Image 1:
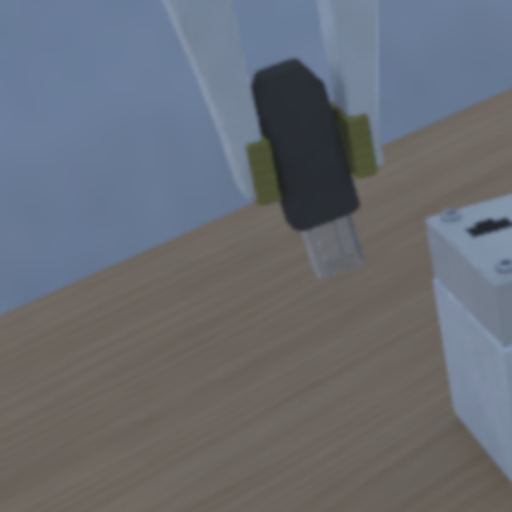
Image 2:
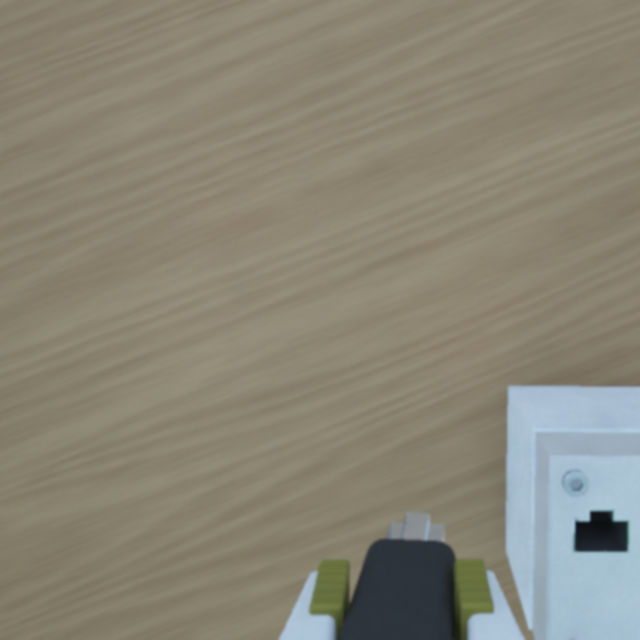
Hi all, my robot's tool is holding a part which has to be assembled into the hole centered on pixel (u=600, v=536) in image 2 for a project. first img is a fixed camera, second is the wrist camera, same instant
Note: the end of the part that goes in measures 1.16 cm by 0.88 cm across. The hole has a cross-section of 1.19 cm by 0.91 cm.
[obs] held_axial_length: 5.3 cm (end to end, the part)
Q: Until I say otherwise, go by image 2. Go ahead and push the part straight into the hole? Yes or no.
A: No. Tilt the part's back end 5.4° right and 2.4° to the far side, pivoting on its tip. Shift the part 38.1 mm right and 12.6 mm to the far side. Then guide it straight in.
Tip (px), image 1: [340, 267]
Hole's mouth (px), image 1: [490, 227]
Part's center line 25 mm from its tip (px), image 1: [311, 176]
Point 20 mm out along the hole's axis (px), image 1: [479, 154]
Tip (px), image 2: [417, 537]
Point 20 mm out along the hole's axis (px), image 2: [630, 585]
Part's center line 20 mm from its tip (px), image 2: [408, 586]
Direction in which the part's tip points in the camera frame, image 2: [0.08, 0.00, 1.00]
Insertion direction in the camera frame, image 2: [-0.02, -0.01, 1.00]
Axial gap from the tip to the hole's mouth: 0.8 mm
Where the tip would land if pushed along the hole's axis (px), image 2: [417, 536]
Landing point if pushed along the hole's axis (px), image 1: [340, 270]
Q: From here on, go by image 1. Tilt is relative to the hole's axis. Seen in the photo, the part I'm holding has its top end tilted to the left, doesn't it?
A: Yes
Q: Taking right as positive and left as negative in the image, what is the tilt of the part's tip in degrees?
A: 5.9°
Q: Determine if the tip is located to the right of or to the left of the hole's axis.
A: Left
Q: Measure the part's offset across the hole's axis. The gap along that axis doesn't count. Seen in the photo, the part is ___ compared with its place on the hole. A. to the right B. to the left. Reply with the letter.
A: B
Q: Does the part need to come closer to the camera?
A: No.
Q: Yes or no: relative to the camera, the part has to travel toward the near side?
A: No
